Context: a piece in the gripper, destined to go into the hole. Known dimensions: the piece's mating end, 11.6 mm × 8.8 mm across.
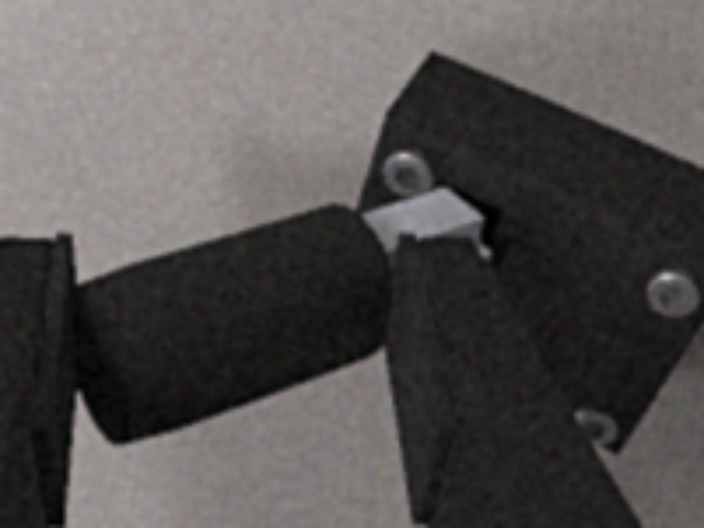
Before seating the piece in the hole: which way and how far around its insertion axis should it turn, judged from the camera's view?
clockwise 9°
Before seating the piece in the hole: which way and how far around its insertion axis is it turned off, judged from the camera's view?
counterclockwise 9°
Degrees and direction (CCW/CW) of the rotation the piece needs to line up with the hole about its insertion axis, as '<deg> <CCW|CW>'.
9 CW
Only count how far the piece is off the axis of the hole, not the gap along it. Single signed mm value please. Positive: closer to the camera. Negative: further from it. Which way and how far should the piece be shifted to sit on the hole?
-4.8
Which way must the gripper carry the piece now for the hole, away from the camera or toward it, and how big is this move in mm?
Away from the camera, 4.8 mm.
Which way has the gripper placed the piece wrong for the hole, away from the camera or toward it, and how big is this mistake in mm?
Toward the camera, 4.8 mm.
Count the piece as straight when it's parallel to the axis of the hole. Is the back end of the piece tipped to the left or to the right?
left
